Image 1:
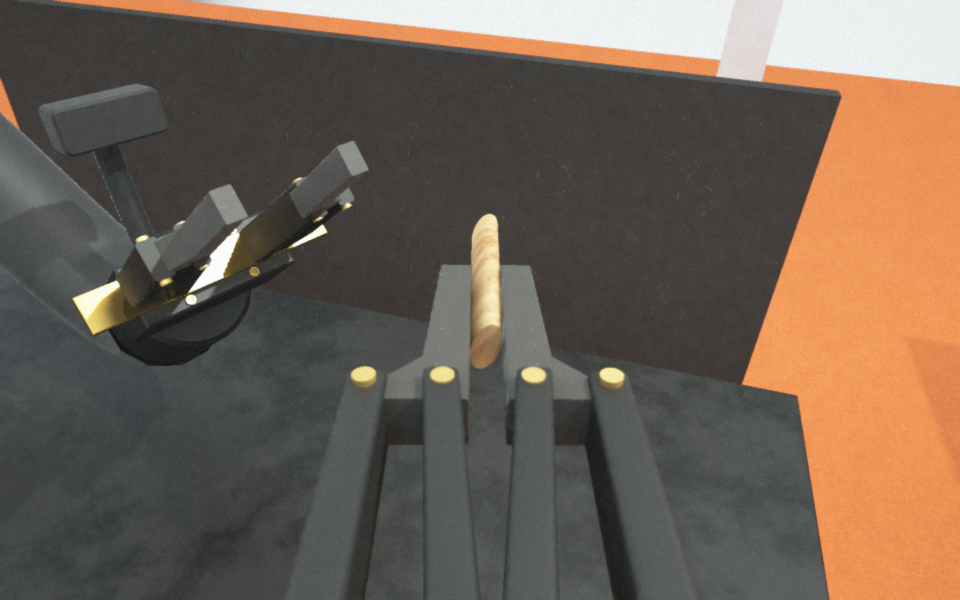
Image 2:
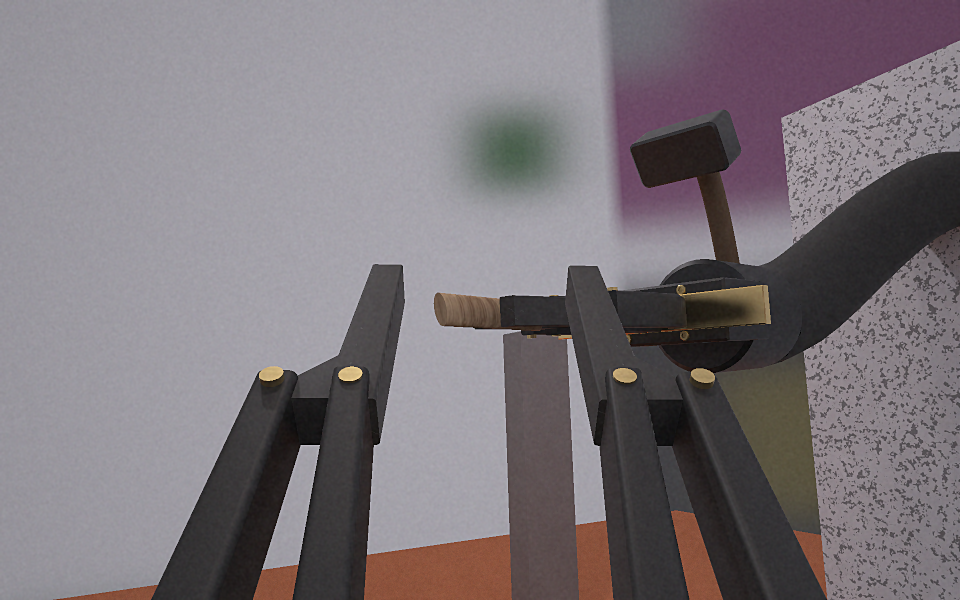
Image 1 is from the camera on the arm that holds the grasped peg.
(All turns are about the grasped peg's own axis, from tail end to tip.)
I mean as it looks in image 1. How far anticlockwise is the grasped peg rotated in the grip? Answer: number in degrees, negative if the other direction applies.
-17
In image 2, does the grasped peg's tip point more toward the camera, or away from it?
toward
